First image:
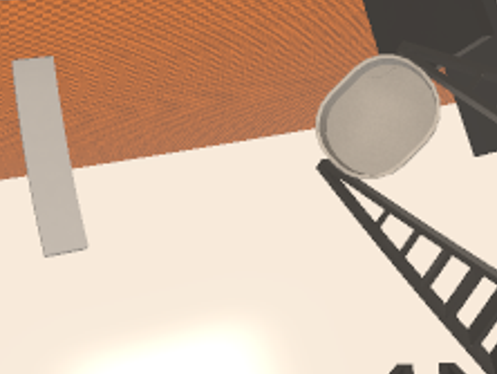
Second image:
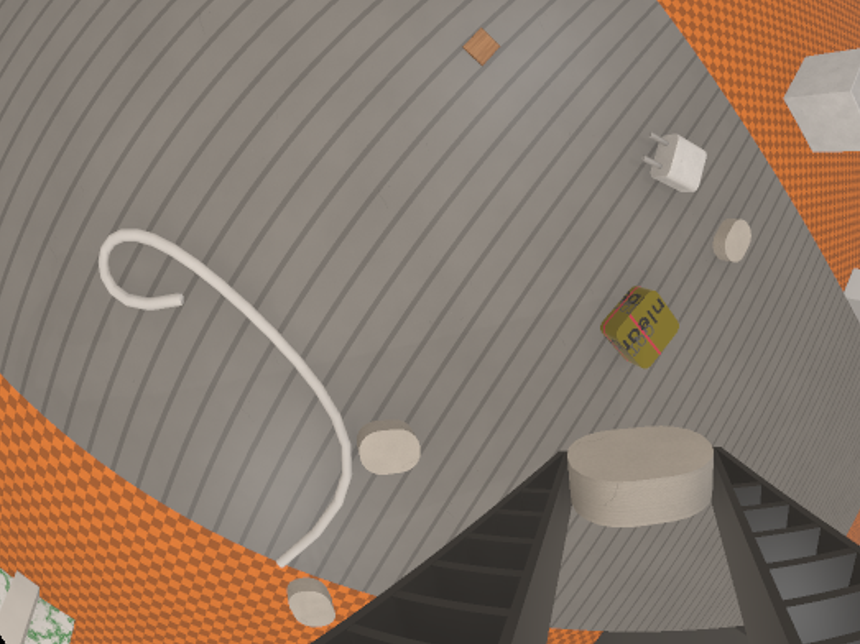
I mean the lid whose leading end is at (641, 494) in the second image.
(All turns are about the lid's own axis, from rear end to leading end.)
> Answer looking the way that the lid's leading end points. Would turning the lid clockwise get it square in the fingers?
yes
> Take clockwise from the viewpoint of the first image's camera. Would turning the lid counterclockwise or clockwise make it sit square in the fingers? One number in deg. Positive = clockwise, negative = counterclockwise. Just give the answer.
-11
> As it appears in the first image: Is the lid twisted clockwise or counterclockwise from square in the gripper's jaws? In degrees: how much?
clockwise, 11°
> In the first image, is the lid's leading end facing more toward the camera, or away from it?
toward
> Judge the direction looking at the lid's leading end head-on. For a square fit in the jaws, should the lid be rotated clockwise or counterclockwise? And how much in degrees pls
counterclockwise, 11°
